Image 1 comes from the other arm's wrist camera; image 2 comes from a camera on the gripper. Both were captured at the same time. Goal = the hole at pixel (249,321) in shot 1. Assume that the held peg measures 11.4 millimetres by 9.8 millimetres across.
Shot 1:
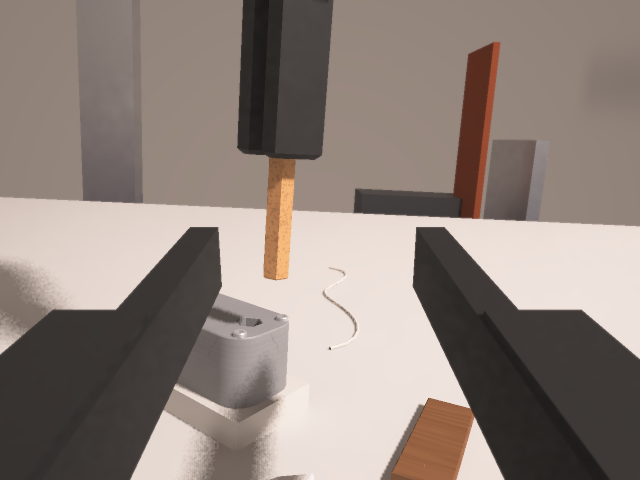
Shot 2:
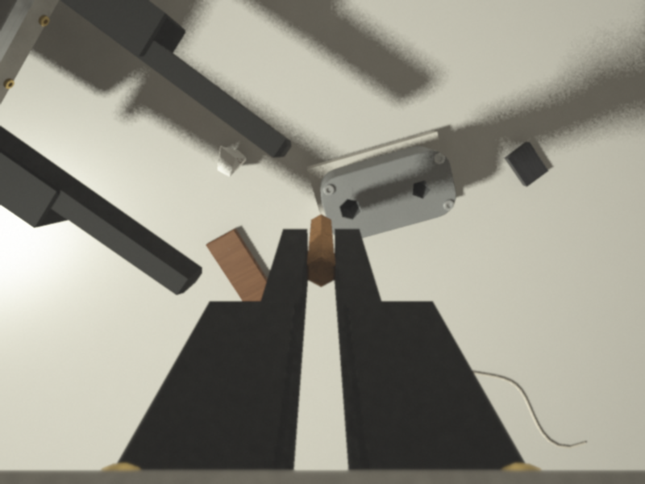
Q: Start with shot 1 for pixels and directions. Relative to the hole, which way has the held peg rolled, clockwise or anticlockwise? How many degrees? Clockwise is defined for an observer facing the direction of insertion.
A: 16° clockwise

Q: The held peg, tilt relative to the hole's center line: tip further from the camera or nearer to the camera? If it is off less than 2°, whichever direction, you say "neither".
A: neither

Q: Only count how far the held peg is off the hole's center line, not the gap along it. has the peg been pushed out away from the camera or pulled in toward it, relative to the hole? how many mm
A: pulled in toward the camera, 12.6 mm

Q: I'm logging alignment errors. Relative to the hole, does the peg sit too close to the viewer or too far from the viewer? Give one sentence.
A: It sits too close to the viewer.
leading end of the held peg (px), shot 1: x=275, y=276
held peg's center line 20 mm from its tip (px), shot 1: x=278, y=228
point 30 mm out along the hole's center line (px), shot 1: x=251, y=254
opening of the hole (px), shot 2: x=350, y=209
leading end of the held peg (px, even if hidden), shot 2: x=321, y=224
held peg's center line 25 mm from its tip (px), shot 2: x=321, y=240
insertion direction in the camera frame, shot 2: [-0.02, -0.28, 0.96]
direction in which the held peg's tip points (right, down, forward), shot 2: [0.00, -0.29, 0.96]
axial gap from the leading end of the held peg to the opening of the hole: 24.0 mm
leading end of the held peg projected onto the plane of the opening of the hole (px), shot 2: x=320, y=213
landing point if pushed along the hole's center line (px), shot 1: x=273, y=333
